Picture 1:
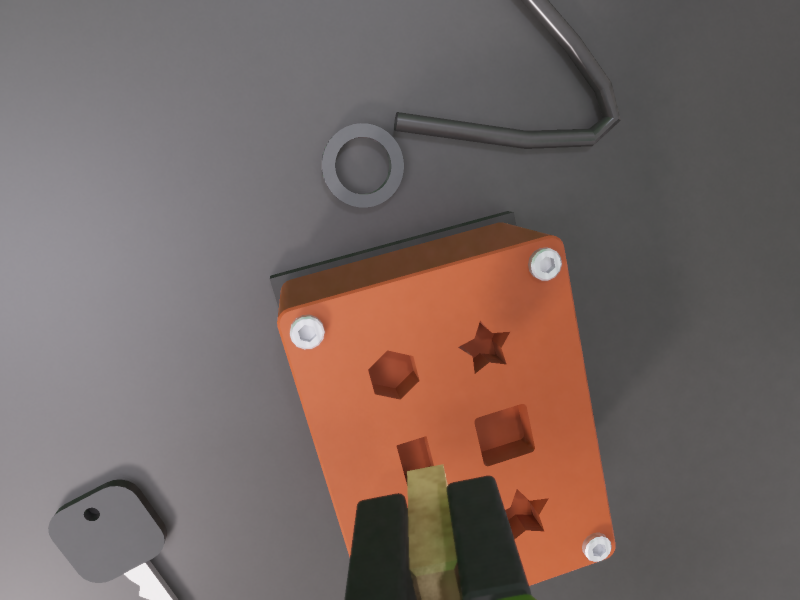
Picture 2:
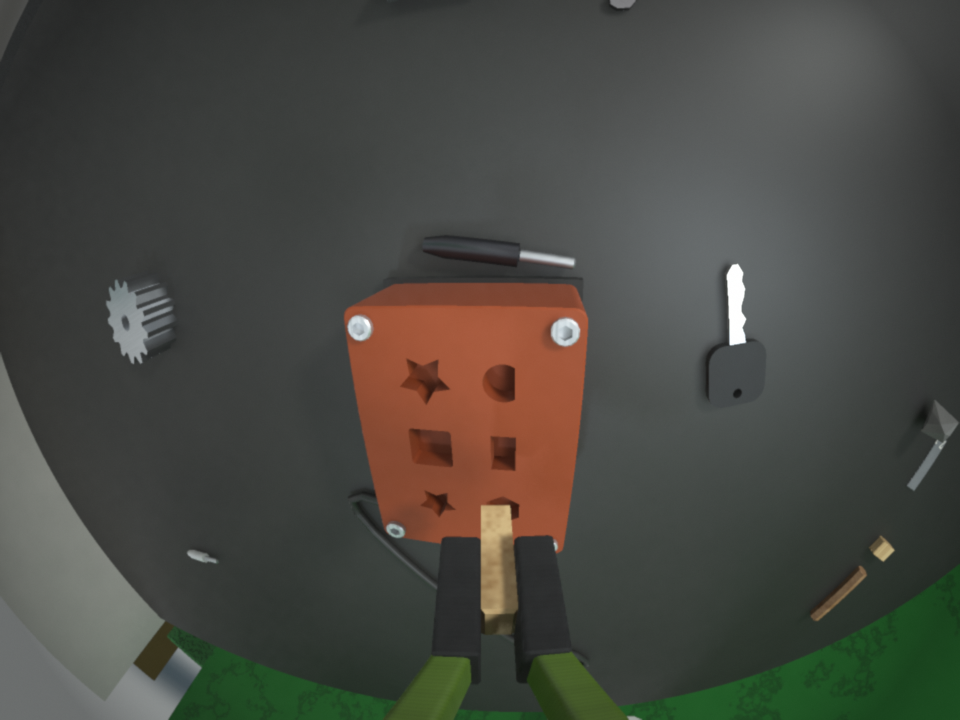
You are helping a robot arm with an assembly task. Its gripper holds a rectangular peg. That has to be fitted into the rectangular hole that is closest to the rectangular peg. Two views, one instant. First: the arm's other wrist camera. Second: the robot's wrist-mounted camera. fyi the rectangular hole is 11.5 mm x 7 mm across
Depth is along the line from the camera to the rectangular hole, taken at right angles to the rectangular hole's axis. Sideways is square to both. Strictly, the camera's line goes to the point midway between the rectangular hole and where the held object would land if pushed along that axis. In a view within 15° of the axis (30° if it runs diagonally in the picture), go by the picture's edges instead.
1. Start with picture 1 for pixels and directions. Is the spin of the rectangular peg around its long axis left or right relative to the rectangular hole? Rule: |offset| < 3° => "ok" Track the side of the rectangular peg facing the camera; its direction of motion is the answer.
ok
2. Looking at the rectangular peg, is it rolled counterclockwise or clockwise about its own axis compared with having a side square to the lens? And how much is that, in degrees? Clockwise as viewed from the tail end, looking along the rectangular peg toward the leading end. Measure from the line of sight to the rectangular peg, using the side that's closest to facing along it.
Counterclockwise, 6°
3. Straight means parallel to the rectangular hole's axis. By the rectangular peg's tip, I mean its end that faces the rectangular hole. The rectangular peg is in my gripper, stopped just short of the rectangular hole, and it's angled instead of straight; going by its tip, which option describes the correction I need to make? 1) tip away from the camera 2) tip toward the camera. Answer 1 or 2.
2
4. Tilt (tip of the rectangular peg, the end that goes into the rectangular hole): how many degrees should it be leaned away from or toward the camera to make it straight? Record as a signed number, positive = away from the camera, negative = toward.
-4°
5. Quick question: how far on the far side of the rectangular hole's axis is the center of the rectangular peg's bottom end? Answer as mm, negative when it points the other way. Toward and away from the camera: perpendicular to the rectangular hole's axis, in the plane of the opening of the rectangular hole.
-5.3
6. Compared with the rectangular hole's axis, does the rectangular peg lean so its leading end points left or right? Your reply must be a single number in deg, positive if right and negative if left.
9
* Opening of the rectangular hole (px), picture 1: (417, 463)
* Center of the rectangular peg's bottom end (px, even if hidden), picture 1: (431, 492)
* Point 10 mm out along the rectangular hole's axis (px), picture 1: (427, 486)
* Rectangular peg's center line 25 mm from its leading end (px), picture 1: (439, 582)
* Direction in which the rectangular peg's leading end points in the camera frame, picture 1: [0.00, -0.20, 0.98]
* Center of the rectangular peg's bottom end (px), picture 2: (494, 518)
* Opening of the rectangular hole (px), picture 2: (503, 454)
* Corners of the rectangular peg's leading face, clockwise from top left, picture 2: (484, 505), (506, 505), (504, 531), (483, 531)
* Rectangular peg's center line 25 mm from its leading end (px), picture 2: (498, 607)
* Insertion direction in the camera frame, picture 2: [0.17, -0.36, 0.92]
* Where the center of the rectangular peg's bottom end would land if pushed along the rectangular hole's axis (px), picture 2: (504, 468)
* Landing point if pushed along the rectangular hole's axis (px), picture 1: (410, 443)
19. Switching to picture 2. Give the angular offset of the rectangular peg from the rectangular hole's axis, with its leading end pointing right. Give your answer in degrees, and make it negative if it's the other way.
-10
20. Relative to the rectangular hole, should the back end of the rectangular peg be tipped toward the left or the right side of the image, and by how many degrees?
Toward the left side, 10 degrees
